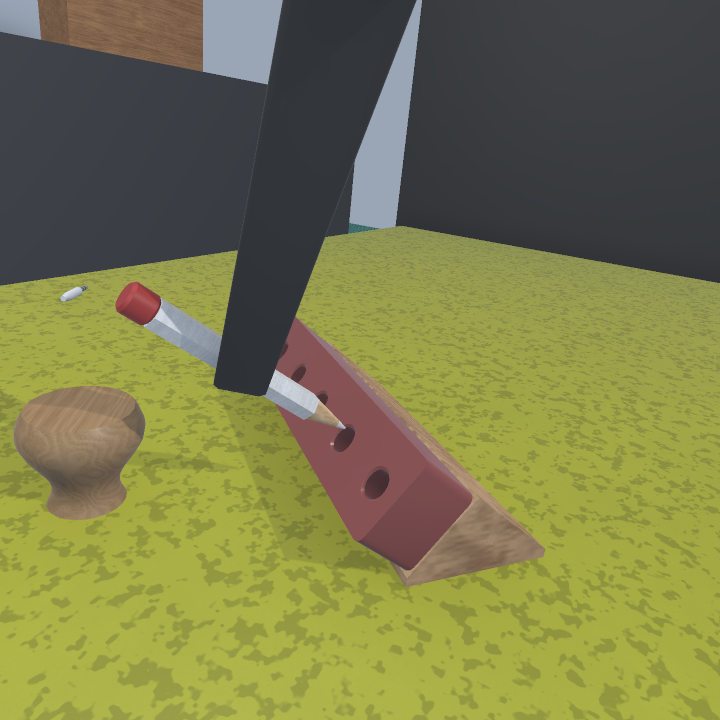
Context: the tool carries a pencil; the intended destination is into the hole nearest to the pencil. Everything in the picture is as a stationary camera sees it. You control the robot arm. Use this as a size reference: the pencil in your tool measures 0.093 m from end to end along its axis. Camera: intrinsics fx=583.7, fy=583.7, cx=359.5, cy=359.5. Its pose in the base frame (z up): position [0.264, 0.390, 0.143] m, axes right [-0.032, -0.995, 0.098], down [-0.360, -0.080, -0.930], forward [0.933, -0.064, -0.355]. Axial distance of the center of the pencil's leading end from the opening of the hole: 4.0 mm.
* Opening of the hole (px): [342, 438]
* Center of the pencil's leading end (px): [344, 428]
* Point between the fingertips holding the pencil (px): [241, 373]
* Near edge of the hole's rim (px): [349, 443]
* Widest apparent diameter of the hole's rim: 29 px
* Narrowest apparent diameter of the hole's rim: 16 px
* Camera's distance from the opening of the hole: 22.6 cm
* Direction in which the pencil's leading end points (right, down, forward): [0.65, 0.47, 0.59]
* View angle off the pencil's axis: 51.3 degrees
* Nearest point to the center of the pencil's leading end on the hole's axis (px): [335, 433]
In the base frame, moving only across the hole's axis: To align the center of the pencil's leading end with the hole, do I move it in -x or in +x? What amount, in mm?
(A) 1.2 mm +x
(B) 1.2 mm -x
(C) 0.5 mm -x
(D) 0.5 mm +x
A
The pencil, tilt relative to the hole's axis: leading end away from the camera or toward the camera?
Away
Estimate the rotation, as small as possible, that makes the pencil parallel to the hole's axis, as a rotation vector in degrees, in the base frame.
[2, 4, -4]
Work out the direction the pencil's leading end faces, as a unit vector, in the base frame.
[0.36, -0.73, -0.59]
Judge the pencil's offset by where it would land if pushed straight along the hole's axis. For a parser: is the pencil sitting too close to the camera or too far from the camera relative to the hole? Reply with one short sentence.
It is too close to the camera.
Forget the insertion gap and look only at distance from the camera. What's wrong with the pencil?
Too close to the camera.
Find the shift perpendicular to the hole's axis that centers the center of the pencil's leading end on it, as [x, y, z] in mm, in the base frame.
[1.2, 3.1, -3.1]
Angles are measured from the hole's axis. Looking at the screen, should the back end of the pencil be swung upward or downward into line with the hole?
upward
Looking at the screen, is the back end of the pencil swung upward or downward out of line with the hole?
downward
